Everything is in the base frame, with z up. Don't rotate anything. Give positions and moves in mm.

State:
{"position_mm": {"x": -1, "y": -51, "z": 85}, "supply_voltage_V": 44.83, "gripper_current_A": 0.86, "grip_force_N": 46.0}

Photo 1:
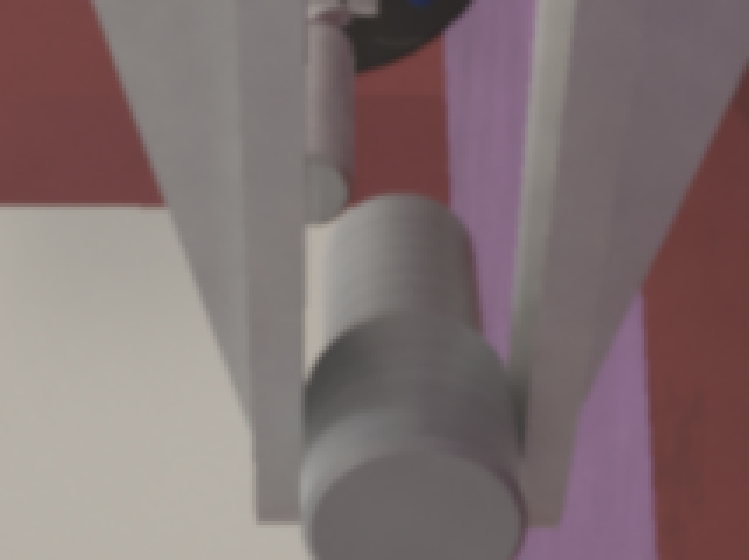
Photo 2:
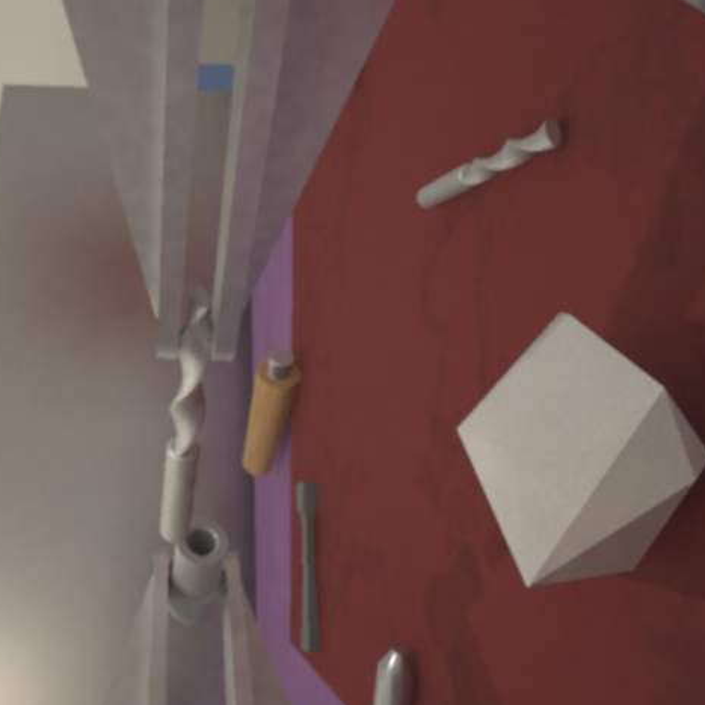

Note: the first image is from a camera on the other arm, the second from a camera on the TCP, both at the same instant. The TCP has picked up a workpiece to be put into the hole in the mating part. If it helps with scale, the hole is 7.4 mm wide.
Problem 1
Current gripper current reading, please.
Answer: 0.86 A
